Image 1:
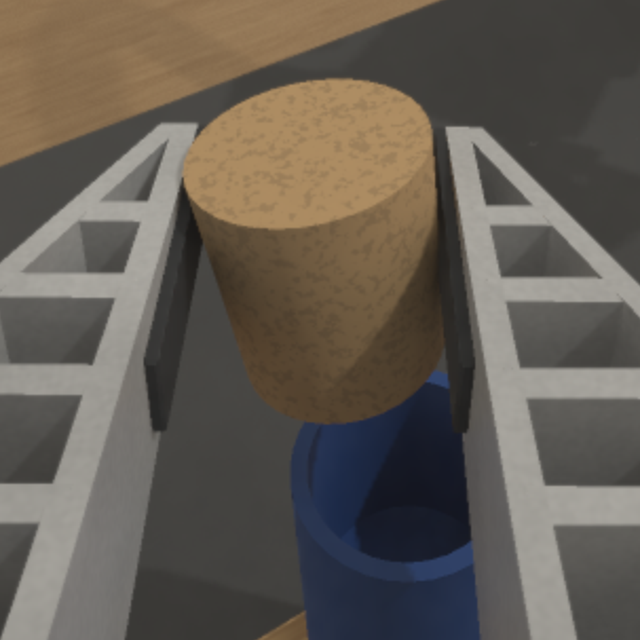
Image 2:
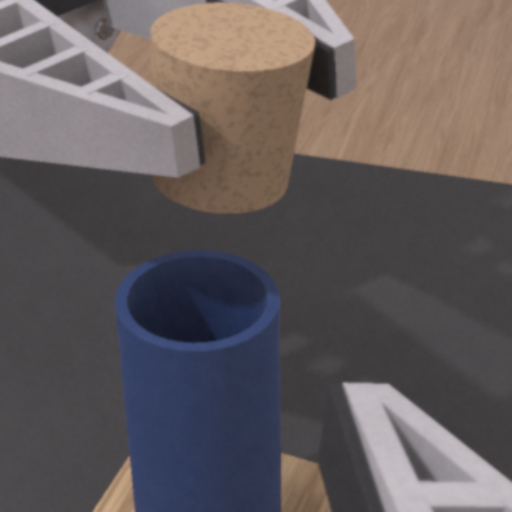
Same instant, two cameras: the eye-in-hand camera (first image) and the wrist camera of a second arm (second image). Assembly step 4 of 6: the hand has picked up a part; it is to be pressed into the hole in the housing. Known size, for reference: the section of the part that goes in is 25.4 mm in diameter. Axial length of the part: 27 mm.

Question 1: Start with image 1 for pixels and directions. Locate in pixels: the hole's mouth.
(405, 462)

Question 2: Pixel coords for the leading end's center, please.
(344, 338)

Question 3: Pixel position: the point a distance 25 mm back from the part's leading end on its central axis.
(311, 164)

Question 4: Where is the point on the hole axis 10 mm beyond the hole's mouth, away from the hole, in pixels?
(404, 409)

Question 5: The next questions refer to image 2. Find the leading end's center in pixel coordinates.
(219, 176)

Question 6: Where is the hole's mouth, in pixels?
(196, 297)

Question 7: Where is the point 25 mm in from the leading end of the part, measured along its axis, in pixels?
(231, 48)

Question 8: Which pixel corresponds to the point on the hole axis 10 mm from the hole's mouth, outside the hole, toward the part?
(194, 253)

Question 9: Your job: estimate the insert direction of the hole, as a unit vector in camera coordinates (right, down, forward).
[0.10, 0.86, 0.51]

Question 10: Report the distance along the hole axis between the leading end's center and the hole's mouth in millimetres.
23.3 mm

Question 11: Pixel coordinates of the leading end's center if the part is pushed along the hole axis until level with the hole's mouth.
(223, 282)

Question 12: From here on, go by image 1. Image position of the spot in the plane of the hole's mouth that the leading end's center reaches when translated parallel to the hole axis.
(354, 469)

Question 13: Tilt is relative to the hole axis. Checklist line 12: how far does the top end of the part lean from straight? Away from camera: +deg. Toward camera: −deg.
3°

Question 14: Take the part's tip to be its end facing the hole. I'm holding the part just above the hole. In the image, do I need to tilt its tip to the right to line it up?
No

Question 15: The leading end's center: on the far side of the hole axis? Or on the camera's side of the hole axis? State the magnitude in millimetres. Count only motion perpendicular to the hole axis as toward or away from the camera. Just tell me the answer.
Camera's side, 0.4 mm

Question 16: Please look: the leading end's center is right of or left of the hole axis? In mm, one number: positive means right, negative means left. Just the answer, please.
-6.7

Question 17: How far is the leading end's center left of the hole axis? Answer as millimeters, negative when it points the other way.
6.7

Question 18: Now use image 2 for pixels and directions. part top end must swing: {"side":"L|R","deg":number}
{"side":"L","deg":6}
